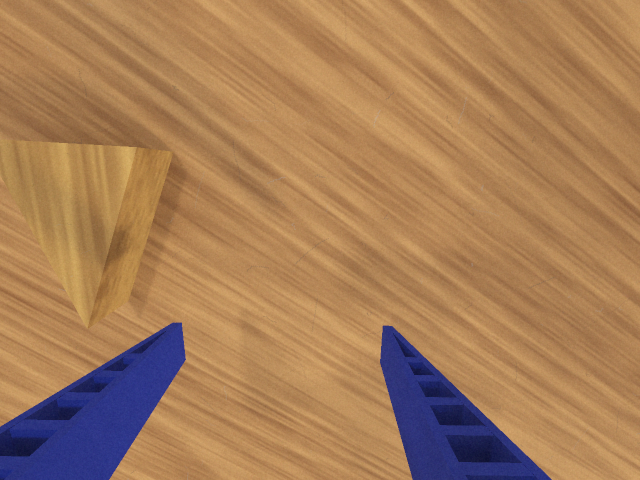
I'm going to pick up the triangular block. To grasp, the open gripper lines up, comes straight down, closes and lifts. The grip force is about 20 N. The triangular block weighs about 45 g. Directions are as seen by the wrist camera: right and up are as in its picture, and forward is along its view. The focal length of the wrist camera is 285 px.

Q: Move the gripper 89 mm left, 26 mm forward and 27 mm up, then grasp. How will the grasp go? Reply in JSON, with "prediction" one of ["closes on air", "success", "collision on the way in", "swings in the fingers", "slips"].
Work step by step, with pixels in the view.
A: Open fingertips: (24, 267) and (185, 270)
Their height above the table: 17 mm
Way in: clear.
The fingers overlap it by 12 mm from their tips.
Width at the pads: 24 mm
Once gripped, the pads press on it about 20° from head-on.
Weight: about 45 g
Center of mass: (95, 207), 29 mm horizontally from the middle of where it's gripped
The pads can hold that.
Answer: {"prediction": "success"}
